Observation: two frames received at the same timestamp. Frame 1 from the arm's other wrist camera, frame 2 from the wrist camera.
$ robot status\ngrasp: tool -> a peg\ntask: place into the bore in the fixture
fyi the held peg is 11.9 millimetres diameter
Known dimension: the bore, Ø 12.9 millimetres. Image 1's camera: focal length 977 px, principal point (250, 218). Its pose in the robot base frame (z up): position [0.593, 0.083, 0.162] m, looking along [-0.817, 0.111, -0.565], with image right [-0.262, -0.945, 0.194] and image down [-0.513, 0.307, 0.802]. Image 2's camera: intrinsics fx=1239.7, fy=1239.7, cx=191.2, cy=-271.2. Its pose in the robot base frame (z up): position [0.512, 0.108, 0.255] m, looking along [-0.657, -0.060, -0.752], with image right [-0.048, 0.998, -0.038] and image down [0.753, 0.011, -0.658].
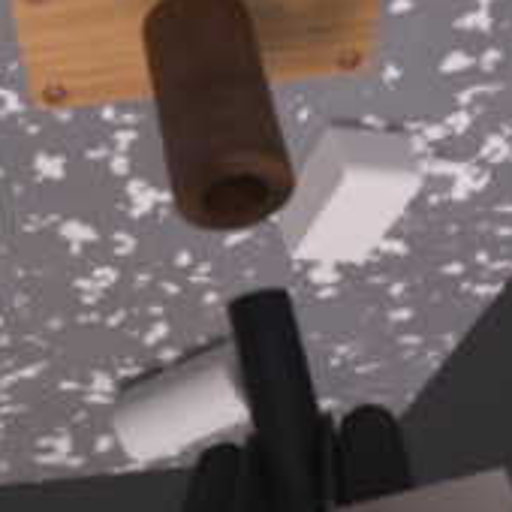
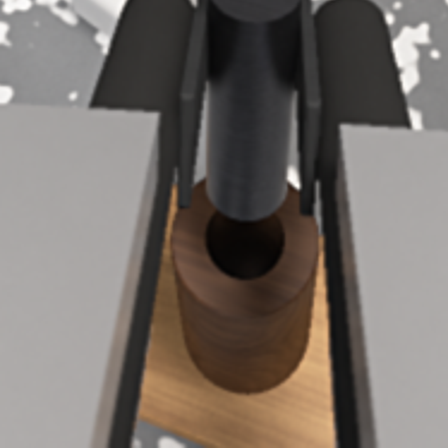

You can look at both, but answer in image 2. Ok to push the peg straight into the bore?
Not yet. Swing the peg's rear end 12 degrees toward the viewer, pivoting on its leading end. Then slide it straight in.
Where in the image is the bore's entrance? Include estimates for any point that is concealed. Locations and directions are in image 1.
(235, 195)
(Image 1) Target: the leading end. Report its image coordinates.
(257, 300)
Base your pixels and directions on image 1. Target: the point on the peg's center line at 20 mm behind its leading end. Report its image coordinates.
(283, 409)
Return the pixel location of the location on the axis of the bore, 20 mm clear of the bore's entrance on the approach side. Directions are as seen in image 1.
(256, 283)
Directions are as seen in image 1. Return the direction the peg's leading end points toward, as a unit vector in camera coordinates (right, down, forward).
[-0.22, -0.90, 0.38]
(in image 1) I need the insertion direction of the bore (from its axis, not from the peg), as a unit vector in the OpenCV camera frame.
[-0.19, -0.80, 0.57]
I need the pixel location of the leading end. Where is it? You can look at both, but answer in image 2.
(246, 182)
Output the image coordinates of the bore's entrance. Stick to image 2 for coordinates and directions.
(244, 238)
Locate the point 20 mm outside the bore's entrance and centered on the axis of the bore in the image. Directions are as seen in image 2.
(244, 191)
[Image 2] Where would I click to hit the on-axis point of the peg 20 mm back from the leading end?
(250, 97)
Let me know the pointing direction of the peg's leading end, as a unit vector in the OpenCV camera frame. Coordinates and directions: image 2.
[0.00, 0.80, 0.60]
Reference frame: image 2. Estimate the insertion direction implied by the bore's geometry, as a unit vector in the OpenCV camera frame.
[0.04, 0.66, 0.75]
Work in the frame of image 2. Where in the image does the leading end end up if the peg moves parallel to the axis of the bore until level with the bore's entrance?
(247, 239)
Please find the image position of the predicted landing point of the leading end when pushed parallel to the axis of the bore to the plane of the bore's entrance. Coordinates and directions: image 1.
(233, 195)
